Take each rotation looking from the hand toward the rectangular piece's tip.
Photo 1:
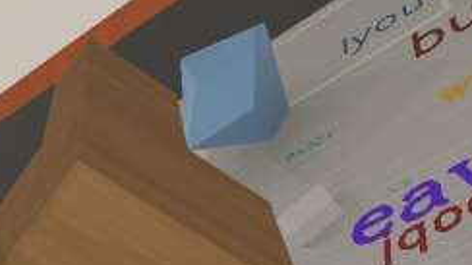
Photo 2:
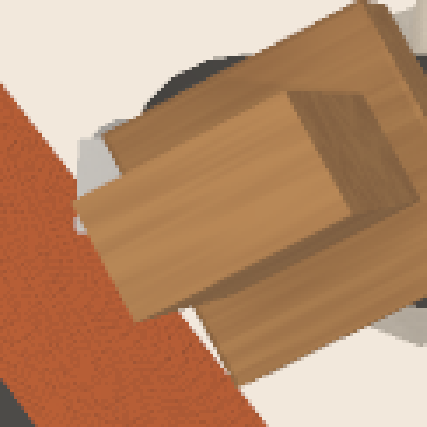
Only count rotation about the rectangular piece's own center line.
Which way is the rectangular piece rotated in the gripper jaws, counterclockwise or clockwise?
Clockwise
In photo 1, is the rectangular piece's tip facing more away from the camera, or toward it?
Away
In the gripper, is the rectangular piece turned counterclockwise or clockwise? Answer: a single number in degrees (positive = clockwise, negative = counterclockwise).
30
